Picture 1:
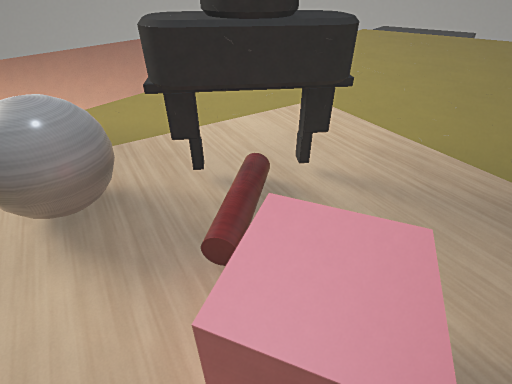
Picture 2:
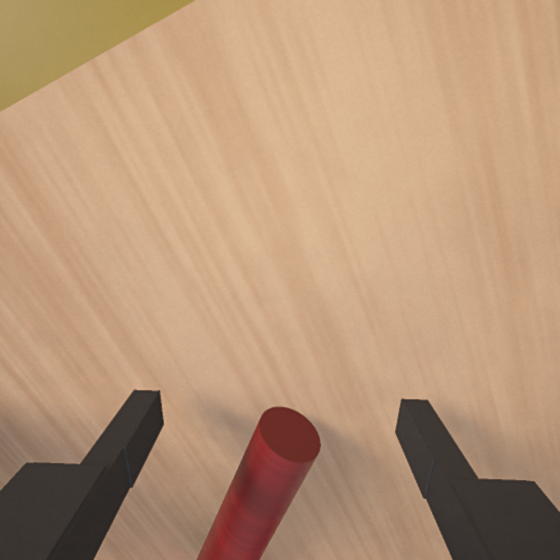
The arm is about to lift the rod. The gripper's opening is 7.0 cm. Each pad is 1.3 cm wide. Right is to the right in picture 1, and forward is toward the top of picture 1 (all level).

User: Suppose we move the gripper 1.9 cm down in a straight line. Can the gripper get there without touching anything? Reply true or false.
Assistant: false
